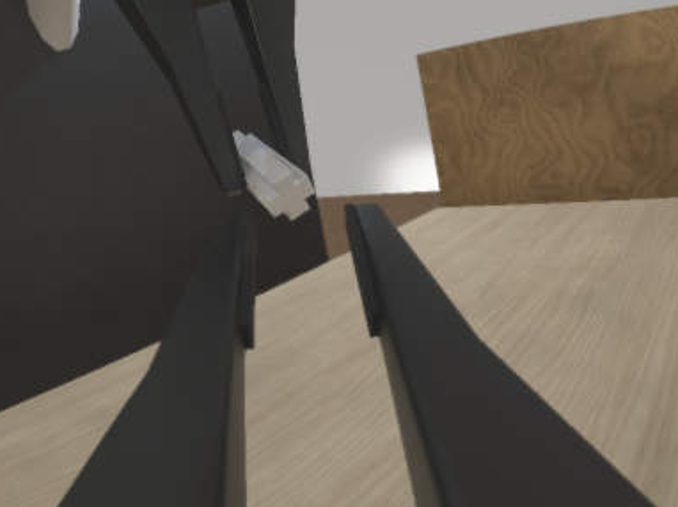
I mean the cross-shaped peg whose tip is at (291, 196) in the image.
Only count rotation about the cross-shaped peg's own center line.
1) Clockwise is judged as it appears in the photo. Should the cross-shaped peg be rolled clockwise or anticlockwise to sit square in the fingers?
Clockwise
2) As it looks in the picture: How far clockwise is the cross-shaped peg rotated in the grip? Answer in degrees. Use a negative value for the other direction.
-20
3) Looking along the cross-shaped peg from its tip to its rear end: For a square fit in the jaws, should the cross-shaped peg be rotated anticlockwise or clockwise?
Clockwise
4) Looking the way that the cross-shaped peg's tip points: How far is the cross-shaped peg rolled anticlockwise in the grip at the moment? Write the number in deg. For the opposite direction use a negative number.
-20
